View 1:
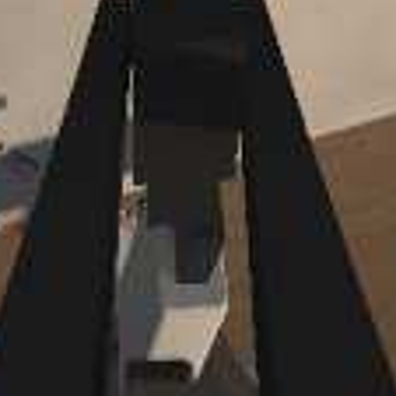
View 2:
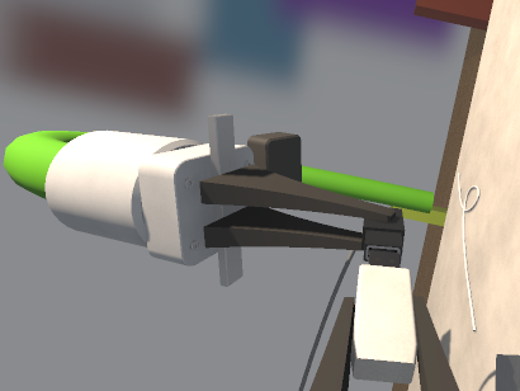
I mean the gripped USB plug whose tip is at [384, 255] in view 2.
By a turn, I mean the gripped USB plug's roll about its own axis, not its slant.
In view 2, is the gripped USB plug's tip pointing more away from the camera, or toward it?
Away
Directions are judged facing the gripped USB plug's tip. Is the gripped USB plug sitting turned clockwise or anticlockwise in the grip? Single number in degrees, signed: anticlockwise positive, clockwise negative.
7
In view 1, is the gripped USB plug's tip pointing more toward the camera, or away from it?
Toward
